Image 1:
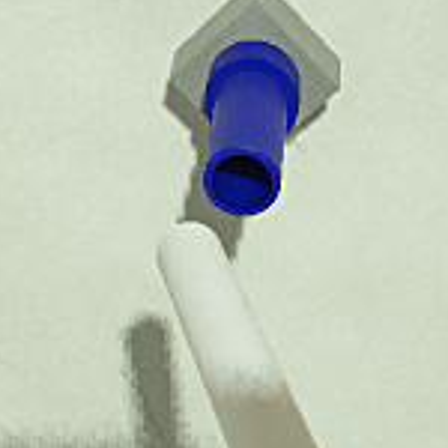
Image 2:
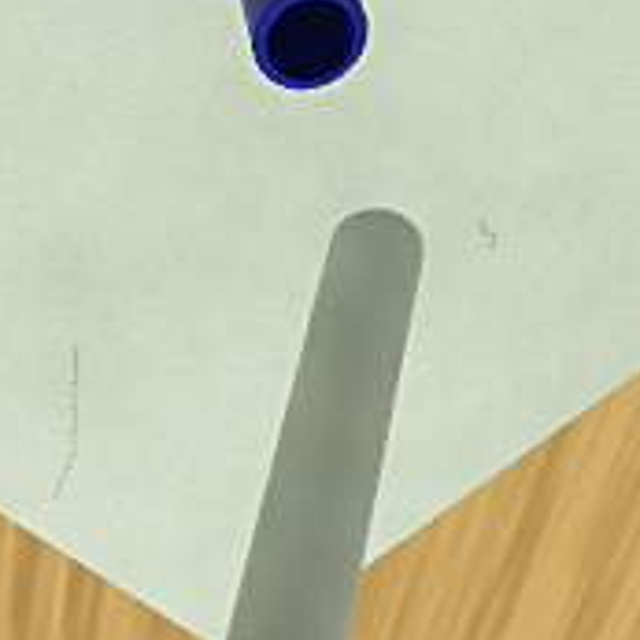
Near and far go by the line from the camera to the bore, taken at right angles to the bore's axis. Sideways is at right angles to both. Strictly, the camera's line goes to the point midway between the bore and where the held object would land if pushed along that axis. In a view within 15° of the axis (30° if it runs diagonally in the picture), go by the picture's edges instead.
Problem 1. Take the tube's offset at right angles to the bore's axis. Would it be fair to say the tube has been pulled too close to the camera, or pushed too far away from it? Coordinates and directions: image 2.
pushed
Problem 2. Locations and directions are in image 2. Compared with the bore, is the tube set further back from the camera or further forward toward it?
Further back
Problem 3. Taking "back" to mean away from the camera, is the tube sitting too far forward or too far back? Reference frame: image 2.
too far back
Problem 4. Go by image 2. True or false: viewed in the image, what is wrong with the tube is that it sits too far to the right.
True
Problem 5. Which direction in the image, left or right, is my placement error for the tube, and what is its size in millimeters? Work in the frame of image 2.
Right, 0.8 mm
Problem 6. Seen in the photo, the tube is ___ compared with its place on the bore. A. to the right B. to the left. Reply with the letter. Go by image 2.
A
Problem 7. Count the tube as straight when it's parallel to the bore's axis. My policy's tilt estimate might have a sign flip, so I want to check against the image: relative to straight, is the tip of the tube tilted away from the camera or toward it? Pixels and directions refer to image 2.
The tip is tilted away from the camera.
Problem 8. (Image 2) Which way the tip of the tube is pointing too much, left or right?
It points too much to the right.
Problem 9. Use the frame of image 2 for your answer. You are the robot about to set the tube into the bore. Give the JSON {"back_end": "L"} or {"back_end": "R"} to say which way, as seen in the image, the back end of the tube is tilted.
{"back_end": "L"}
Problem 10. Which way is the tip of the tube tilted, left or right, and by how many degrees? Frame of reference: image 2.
Right, 15 degrees
